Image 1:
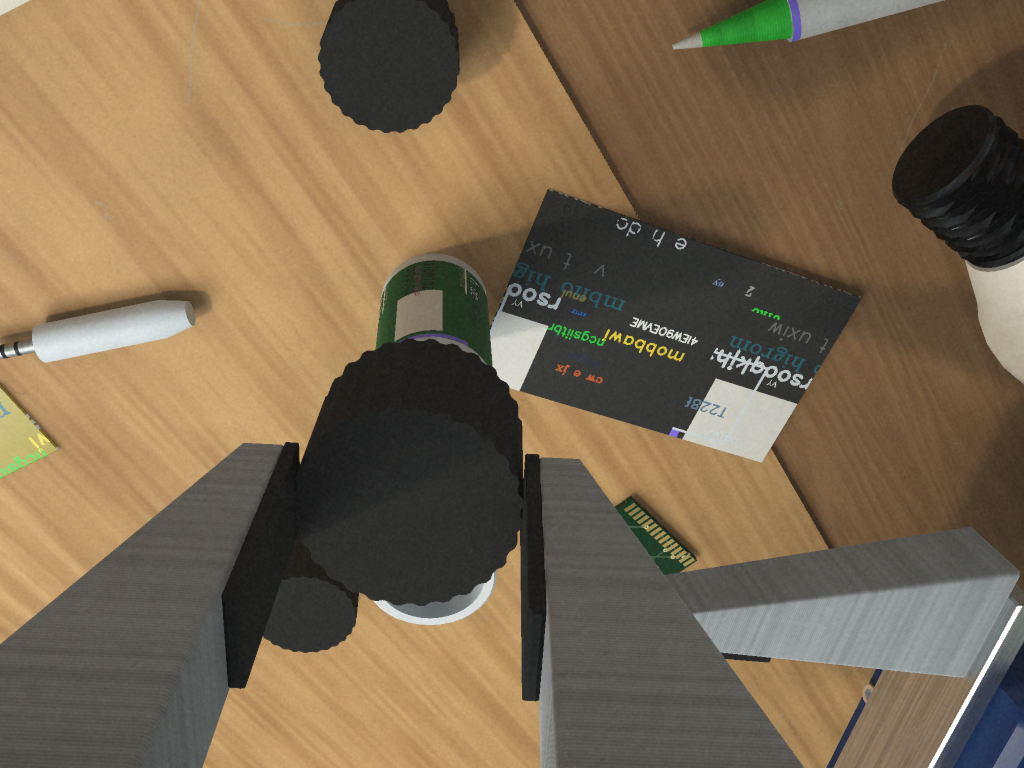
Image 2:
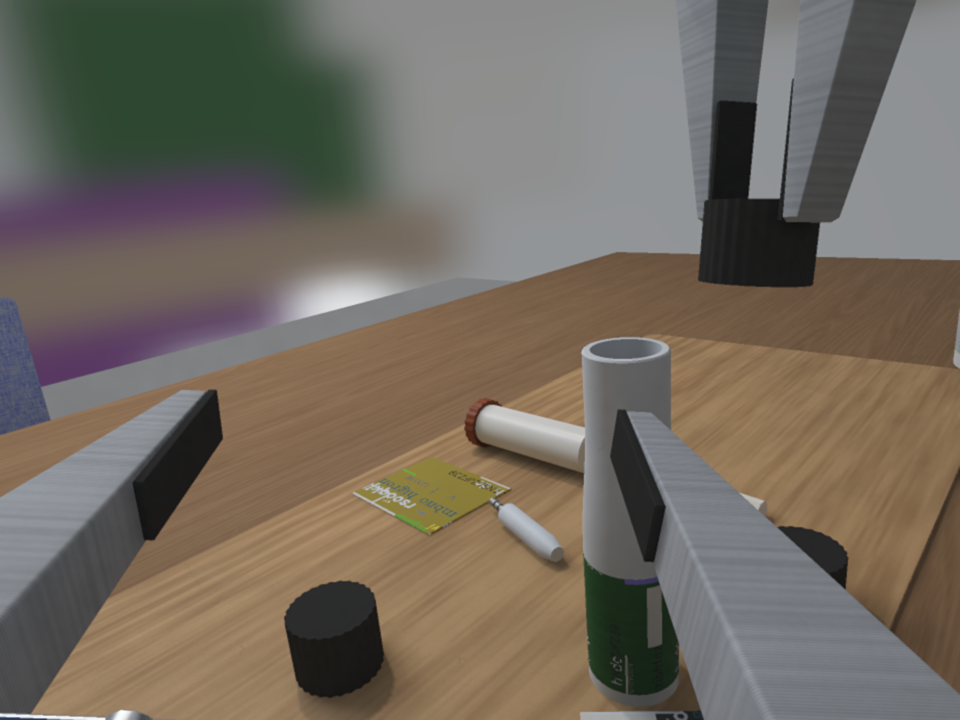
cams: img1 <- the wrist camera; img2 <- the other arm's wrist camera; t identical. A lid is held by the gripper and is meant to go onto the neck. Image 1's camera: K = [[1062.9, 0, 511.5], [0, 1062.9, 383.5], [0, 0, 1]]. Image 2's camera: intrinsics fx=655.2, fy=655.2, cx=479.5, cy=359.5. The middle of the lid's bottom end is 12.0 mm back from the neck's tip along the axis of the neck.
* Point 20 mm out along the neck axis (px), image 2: (623, 270)
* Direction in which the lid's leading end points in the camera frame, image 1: [0.00, -0.42, 0.91]
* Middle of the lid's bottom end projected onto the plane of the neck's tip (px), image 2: (752, 326)
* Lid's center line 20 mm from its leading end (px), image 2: (761, 204)

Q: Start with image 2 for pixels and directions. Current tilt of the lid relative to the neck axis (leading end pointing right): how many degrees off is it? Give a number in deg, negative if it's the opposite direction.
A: -4.0

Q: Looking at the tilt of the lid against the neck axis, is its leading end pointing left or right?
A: Left

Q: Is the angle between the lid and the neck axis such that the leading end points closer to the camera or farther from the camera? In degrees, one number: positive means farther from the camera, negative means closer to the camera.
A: -6.6

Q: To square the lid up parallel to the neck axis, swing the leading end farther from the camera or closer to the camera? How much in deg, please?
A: Farther, 6.6°

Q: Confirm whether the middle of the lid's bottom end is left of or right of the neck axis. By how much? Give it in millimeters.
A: Right, 31.6 mm

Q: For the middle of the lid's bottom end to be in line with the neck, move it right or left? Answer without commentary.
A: Left
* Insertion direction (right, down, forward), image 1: [-0.06, -0.53, 0.85]
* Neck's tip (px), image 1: (430, 578)
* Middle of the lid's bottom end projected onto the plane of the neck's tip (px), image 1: (422, 386)
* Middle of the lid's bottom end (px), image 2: (753, 282)
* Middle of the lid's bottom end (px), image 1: (421, 431)

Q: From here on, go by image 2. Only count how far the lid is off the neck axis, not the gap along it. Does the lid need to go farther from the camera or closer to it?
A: Closer to the camera, by 20.9 mm.
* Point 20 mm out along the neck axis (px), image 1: (429, 668)
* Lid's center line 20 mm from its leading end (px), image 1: (408, 506)
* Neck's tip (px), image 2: (625, 348)

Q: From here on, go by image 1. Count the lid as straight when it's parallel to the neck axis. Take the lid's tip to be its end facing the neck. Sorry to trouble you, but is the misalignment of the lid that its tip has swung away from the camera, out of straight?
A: Yes

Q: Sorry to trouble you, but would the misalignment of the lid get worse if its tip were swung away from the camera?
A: Yes
